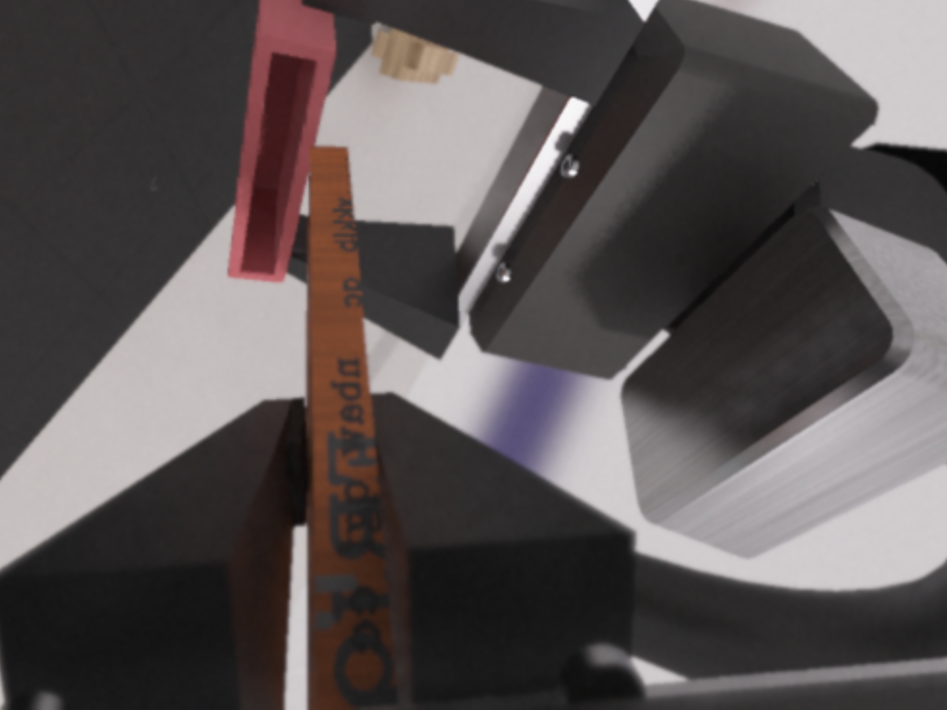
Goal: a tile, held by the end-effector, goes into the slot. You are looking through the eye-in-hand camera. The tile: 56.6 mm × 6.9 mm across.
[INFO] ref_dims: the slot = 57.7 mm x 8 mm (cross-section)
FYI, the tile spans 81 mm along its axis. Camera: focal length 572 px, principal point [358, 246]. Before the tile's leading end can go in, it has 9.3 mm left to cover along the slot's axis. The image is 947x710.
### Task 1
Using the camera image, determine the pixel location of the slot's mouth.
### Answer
[272, 183]
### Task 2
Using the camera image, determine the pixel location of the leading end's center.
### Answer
[323, 253]
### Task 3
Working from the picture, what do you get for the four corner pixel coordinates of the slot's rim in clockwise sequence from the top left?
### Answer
[271, 53], [316, 61], [273, 275], [240, 271]
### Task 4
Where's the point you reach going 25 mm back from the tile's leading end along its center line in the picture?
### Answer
[326, 351]
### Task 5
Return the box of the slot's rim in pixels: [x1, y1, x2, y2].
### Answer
[240, 53, 316, 275]
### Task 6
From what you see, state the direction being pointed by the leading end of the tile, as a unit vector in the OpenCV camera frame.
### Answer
[-0.07, -0.72, 0.70]
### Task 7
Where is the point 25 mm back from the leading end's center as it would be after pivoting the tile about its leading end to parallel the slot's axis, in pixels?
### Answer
[326, 351]
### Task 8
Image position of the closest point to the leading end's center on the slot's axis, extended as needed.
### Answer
[270, 213]
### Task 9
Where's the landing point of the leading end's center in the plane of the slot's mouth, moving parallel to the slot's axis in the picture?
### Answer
[322, 224]
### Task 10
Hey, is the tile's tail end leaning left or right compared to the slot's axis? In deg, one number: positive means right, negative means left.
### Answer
0.0
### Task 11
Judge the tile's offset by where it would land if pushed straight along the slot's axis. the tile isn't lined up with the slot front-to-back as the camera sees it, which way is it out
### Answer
back, away from the camera
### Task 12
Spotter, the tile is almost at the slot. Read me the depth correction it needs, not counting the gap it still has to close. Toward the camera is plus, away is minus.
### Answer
+11.6 mm
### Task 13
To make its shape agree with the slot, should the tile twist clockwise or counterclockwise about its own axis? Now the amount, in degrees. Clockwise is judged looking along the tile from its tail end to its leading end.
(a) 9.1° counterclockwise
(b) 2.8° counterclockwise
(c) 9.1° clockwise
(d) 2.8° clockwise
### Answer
c
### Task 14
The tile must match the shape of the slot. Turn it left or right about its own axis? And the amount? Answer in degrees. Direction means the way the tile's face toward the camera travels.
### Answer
9.1° right
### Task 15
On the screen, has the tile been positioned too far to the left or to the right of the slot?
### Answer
It has been positioned too far to the right.
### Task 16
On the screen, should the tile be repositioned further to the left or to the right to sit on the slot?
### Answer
It should be repositioned further to the left.
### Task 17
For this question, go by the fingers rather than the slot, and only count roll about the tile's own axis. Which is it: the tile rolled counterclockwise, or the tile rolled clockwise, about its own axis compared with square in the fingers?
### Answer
clockwise
